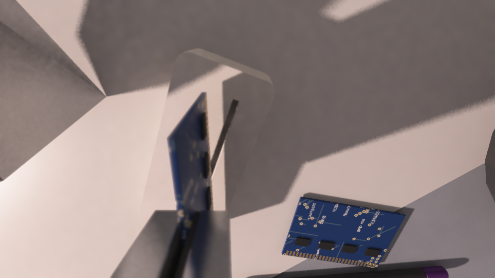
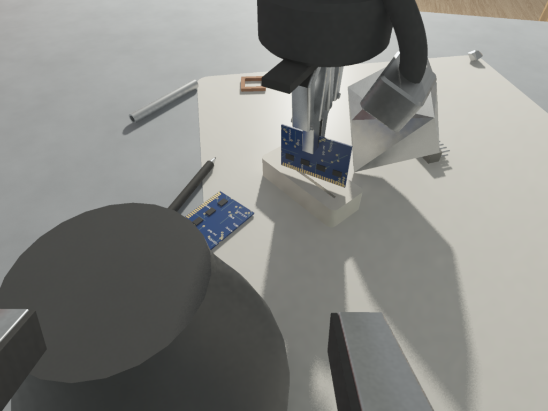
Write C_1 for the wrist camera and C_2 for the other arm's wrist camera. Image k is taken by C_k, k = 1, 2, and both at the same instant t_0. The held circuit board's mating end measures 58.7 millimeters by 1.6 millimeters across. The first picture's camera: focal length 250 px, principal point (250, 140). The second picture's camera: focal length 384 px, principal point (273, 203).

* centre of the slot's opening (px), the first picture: (212, 166)
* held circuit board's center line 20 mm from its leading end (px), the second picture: (313, 156)

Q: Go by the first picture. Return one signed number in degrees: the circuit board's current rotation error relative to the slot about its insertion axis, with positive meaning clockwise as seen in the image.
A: -19.6
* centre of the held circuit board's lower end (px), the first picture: (208, 165)
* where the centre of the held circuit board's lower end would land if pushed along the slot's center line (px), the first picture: (210, 161)

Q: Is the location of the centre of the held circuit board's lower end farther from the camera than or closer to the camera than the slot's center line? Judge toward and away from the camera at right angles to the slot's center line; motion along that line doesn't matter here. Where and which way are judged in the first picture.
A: closer

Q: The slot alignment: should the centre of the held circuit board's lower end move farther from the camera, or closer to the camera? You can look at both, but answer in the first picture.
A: farther
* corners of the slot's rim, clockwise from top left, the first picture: (232, 99), (238, 102), (196, 220), (191, 219)
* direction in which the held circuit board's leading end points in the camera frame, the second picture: [0.01, 0.70, 0.72]
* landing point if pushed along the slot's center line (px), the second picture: (311, 178)

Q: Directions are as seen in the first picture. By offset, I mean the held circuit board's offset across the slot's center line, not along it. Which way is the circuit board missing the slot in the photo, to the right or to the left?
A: It's missing it to the left.

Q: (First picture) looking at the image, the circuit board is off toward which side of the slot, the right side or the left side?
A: the left side
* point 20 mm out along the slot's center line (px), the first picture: (204, 196)
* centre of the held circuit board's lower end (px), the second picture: (312, 175)
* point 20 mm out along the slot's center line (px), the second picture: (310, 159)
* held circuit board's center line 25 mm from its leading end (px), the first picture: (197, 206)
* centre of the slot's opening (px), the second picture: (308, 178)
